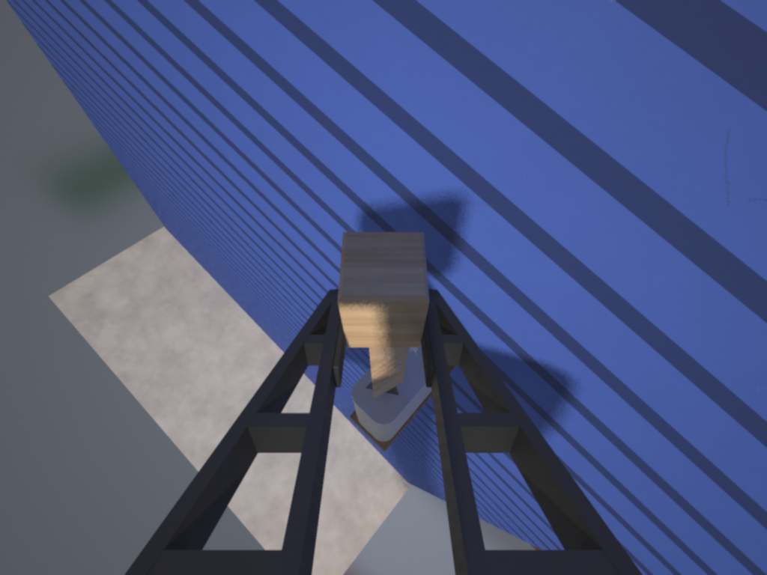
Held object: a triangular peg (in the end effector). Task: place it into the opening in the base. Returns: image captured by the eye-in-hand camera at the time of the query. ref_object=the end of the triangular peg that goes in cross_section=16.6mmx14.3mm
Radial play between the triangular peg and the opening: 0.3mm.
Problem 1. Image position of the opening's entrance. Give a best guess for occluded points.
(384, 382)
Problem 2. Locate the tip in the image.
(383, 382)
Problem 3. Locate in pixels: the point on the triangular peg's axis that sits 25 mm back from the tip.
(383, 363)
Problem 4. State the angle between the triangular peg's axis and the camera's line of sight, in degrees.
18
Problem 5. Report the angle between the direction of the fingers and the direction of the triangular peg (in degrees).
68
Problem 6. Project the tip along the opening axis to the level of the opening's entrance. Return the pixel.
(383, 386)
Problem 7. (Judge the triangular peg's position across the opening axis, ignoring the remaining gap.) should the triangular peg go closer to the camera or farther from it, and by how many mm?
farther from the camera, 2.4 mm
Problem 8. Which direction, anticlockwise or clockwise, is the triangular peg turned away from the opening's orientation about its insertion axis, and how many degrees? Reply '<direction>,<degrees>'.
anticlockwise,42
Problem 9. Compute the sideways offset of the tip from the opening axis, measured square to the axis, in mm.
2.4
